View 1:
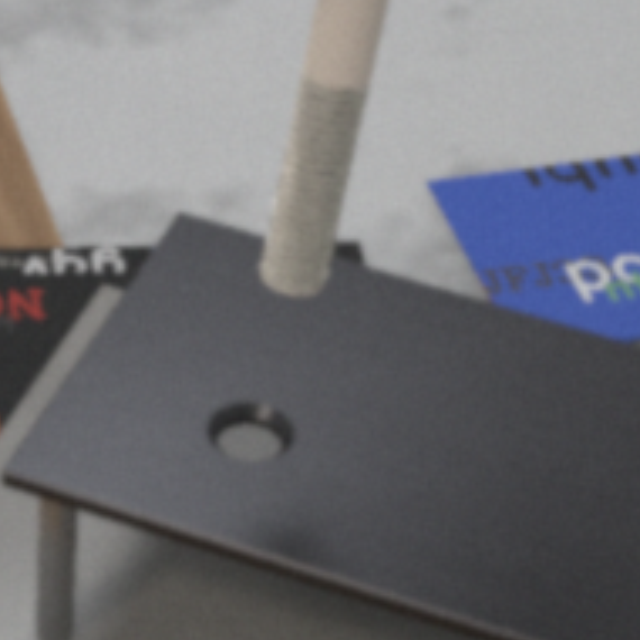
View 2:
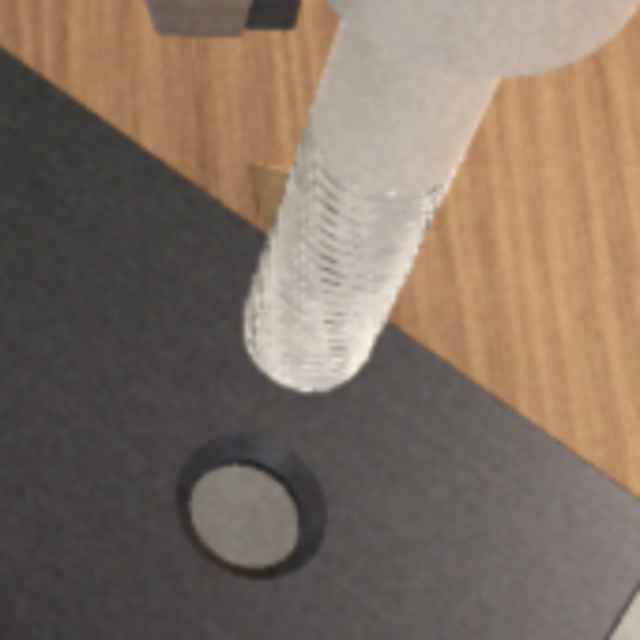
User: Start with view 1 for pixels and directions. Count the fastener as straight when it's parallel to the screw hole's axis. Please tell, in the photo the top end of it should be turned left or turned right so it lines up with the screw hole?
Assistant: left
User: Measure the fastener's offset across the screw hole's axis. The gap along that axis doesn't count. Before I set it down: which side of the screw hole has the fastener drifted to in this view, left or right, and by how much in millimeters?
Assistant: Right, 3.0 millimeters
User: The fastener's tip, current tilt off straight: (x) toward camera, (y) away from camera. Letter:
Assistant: x
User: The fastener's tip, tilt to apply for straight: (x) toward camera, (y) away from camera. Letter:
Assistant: y
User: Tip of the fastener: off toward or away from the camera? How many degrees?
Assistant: Toward, 7°
